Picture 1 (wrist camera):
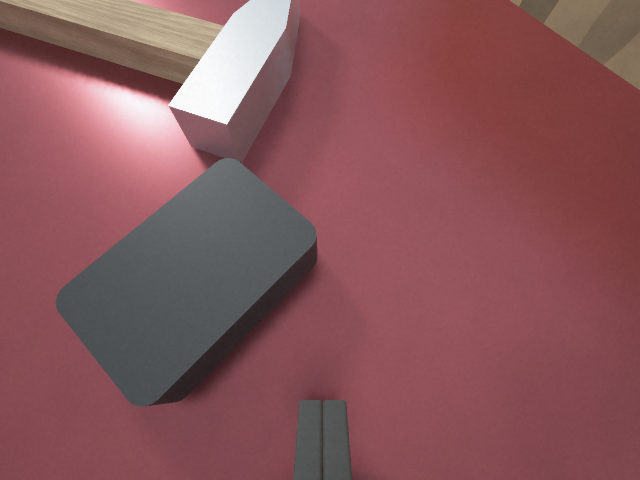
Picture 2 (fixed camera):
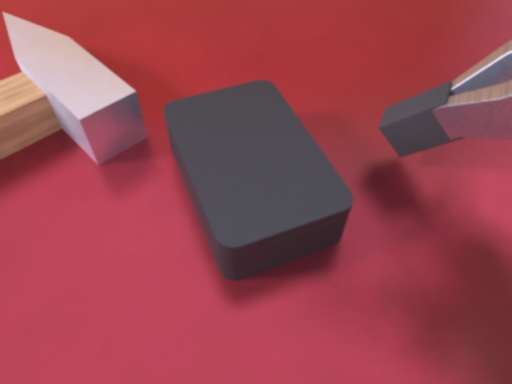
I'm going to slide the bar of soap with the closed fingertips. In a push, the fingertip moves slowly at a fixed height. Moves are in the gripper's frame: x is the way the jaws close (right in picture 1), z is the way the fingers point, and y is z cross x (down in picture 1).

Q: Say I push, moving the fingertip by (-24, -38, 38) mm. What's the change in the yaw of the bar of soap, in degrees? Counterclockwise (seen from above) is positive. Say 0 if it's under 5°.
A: 25
